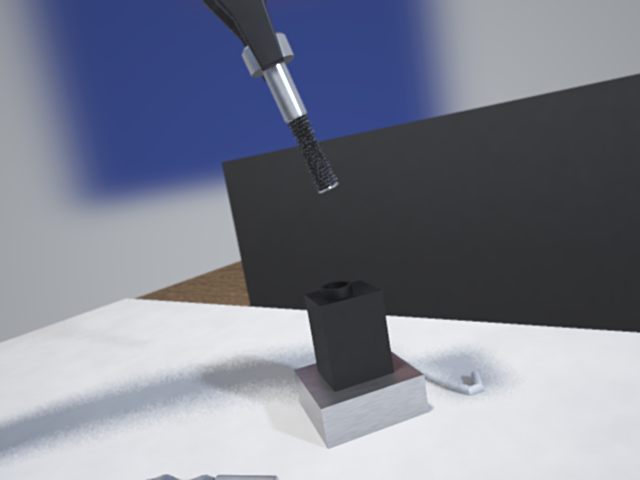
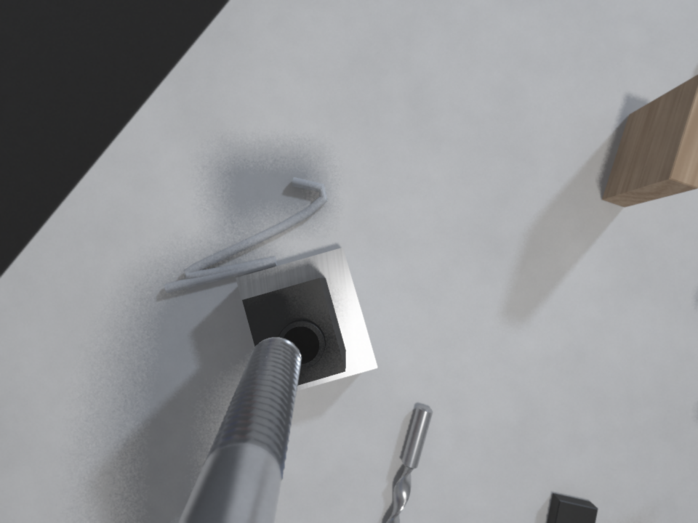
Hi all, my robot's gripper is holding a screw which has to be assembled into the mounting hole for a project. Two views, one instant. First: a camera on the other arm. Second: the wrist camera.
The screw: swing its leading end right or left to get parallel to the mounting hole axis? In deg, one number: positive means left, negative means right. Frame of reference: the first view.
16
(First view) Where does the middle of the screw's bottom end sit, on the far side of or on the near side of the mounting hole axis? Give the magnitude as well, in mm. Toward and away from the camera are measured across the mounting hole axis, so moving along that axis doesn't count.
far side, 0.4 mm
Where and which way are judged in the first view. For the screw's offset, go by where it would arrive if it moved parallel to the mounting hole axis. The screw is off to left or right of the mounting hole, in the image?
Right
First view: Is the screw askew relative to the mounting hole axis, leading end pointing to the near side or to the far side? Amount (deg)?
far side, 2°
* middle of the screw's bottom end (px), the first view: (328, 188)
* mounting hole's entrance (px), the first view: (336, 285)
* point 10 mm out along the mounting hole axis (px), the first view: (333, 271)
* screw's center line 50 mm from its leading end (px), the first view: (297, 119)
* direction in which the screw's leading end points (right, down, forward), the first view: [0.42, 0.88, 0.20]
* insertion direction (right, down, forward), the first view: [0.16, 0.97, 0.18]
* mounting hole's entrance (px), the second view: (300, 345)
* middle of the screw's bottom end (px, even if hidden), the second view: (276, 359)
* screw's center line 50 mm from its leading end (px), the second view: (242, 473)
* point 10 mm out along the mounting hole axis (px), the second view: (298, 348)
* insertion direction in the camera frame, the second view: [-0.01, 0.05, 1.00]
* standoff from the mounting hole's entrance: 68.4 mm
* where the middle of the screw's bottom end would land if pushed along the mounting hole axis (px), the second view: (300, 332)
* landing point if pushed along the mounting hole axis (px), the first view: (344, 283)
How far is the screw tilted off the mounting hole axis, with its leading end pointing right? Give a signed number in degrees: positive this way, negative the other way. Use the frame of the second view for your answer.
-1
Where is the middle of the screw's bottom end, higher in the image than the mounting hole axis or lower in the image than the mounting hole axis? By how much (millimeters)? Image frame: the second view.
higher, 5.8 mm
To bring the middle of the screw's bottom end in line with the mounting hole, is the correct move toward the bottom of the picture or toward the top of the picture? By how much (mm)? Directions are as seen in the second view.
down, 5.8 mm
